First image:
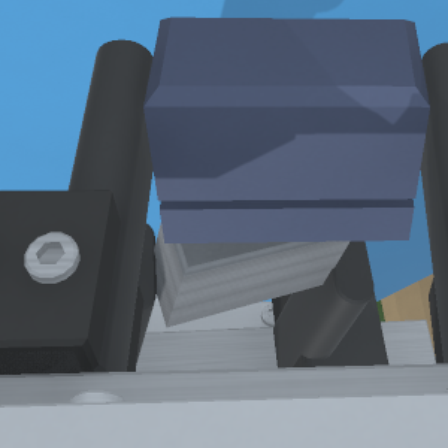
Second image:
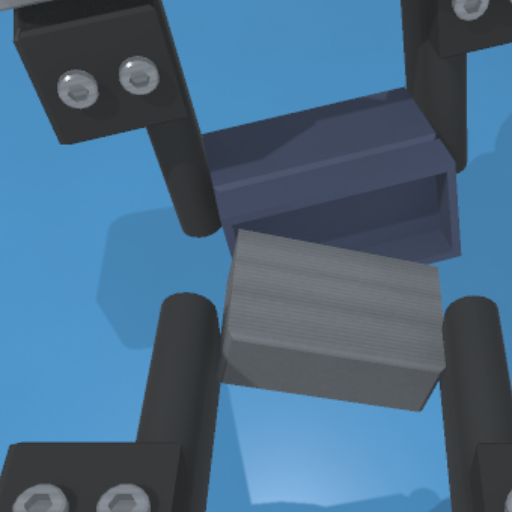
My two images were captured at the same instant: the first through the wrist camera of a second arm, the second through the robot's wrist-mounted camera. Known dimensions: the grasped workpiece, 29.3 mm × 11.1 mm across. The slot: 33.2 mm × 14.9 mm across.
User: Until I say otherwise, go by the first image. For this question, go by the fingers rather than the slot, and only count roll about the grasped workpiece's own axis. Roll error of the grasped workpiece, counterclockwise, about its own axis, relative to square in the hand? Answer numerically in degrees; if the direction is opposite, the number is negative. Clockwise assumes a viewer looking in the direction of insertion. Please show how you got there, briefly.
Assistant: Across its leading end, its midline runs from x=179, y=240 to x=338, y=204
Square in the fingers, that would run from x=176, y=221 to x=343, y=221
So it's rolled about 14° clockwise
=> -14

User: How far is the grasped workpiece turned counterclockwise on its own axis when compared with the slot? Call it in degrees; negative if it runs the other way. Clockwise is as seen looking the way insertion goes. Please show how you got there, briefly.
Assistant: Across its leading end, its midline runs from x=179, y=240 to x=338, y=204
Matched to the slot, that would run from x=176, y=210 to x=345, y=232
So it's rolled about 22° clockwise
=> -22

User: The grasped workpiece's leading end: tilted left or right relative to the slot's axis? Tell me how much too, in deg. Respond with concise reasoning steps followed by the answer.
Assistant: Leading end at x=263, y=221
20 mm back along its center line: x=238, y=278
If it were straight, that would be at x=265, y=293
The difference has a component of 26.9 px left
At about 5.7 px/mm, that's 26.9 / 5.7 = 4.7 mm
Its rear end leans asin(4.7 / 20) = 14° that way, so its leading end points right
=> 14° right

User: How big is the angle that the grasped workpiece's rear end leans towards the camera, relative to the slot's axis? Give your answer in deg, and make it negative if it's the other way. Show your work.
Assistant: Leading end at x=263, y=221
20 mm back along its center line: x=238, y=278
If it were straight, that would be at x=265, y=293
The difference has a component of 13.2 px away from the camera
At about 4.81 px/mm, that's 13.2 / 4.81 = 2.7 mm
Its rear end leans asin(2.7 / 20) = 8° that way, so its leading end points towards the camera
=> -8

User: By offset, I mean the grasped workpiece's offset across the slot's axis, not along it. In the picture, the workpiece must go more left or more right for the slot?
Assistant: More right
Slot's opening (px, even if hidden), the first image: x=288, y=195
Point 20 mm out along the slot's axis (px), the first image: x=288, y=272
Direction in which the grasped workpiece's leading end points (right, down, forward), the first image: [0.30, -0.63, -0.71]
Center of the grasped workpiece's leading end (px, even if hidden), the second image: x=331, y=270
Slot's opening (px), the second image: x=348, y=238
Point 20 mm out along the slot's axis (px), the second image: x=381, y=318
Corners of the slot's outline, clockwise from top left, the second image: x=231, y=225, x=447, y=172, x=452, y=251, x=254, y=302
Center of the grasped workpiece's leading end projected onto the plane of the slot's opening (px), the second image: x=323, y=246
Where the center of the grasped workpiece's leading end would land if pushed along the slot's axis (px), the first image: x=262, y=195
